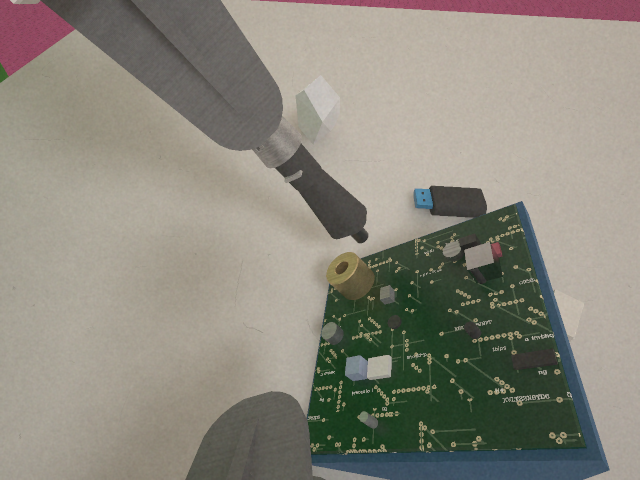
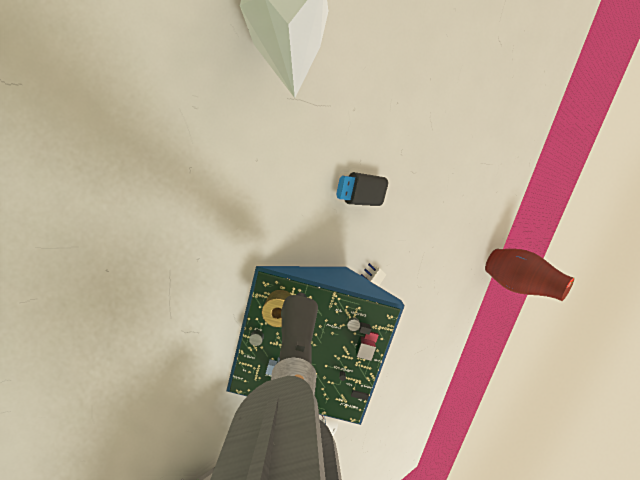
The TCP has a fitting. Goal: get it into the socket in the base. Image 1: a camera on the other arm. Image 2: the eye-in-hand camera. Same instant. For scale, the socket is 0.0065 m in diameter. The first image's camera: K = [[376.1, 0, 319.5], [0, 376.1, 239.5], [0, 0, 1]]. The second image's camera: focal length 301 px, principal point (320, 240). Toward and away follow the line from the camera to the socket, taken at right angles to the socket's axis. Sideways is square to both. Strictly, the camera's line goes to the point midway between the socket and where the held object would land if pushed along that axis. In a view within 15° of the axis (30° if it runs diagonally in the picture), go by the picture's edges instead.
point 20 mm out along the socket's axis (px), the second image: (270, 333)
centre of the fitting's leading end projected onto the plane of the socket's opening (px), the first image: (363, 238)
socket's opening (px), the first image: (341, 267)
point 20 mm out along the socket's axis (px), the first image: (311, 238)
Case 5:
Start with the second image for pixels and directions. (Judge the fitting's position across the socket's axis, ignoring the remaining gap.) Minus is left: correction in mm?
-10 mm
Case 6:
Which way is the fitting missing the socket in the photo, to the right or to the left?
It's missing it to the right.
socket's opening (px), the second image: (277, 313)
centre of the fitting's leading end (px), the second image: (300, 297)
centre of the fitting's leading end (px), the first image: (362, 237)
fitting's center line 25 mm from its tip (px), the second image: (298, 326)
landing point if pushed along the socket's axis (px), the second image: (300, 297)
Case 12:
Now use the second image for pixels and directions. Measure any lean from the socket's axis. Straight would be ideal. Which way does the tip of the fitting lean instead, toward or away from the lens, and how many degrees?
Toward the lens, 6°
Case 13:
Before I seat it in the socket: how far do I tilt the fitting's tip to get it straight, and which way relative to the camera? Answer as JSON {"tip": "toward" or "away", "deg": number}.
{"tip": "away", "deg": 6}
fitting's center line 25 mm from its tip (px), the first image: (330, 202)
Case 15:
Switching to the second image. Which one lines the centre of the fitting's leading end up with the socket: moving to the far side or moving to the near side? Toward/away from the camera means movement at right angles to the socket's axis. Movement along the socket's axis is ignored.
far side
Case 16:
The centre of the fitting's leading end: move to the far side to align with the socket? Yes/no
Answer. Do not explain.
yes
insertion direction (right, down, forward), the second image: [0.02, -0.22, 0.98]
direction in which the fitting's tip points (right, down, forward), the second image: [-0.02, -0.33, 0.94]
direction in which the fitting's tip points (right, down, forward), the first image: [0.57, 0.54, 0.62]
